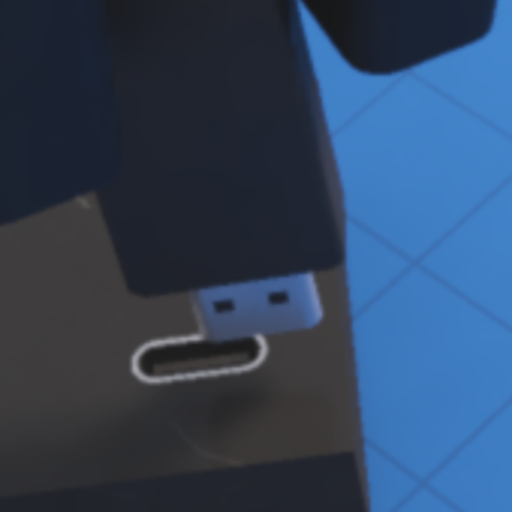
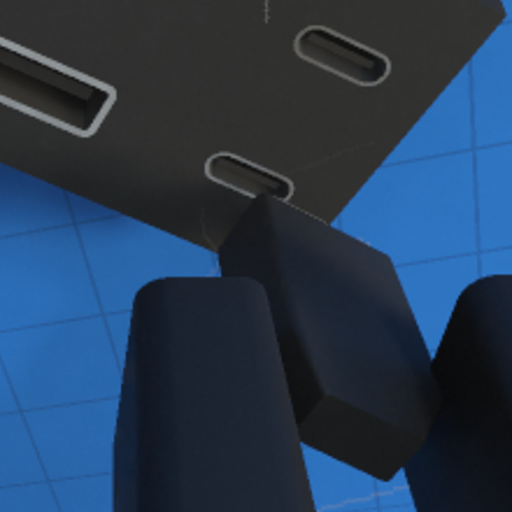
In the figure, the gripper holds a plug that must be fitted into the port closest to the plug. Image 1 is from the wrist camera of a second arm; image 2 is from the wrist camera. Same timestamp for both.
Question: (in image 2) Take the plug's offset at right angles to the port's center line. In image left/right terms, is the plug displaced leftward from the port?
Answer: No
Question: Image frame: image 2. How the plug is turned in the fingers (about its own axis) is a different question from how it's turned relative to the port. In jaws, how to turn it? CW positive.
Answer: -27°
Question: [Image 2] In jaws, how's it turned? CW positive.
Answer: +27°
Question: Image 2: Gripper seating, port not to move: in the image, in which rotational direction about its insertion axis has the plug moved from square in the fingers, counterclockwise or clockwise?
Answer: Clockwise
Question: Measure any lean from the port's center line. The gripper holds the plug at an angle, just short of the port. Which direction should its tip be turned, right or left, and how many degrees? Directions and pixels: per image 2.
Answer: Right, 4 degrees
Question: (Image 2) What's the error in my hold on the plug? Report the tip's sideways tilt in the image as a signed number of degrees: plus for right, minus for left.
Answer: -4°
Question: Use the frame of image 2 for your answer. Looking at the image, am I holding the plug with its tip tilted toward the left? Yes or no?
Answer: Yes
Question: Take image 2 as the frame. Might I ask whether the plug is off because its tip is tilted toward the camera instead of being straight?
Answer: No
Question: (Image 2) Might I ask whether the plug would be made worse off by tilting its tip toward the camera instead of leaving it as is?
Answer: No
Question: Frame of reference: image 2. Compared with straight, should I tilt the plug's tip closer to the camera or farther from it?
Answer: Closer to the camera.
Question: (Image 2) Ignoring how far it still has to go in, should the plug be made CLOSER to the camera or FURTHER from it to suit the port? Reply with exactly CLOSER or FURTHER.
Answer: CLOSER
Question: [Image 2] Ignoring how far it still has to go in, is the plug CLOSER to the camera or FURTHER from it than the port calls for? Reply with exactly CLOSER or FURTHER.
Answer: FURTHER
